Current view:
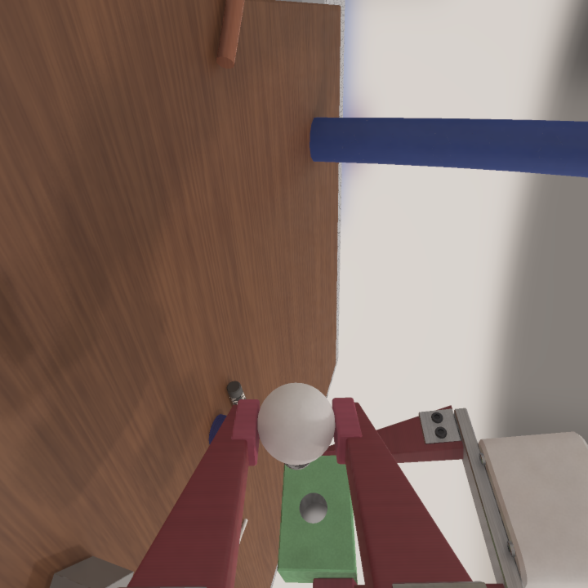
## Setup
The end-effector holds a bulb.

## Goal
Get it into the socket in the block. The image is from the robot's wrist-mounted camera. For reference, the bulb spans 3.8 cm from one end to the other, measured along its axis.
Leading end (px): (296, 453)
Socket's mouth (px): (313, 507)
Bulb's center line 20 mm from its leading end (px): (296, 430)
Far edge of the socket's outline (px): (309, 493)
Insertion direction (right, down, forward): [0.15, 0.73, 0.66]
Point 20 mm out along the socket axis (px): (307, 489)
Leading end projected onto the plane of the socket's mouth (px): (312, 506)
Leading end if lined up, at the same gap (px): (297, 455)
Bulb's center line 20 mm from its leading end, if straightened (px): (288, 425)

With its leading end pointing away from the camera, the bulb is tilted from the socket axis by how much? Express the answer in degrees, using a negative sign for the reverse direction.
8

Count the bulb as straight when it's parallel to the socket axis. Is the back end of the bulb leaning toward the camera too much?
Yes

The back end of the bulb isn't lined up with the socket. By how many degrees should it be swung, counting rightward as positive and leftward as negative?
-6°

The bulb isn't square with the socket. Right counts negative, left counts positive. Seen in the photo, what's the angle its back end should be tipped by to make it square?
6°

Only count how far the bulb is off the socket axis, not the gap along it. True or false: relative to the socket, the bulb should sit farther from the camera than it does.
False

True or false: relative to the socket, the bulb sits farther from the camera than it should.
True
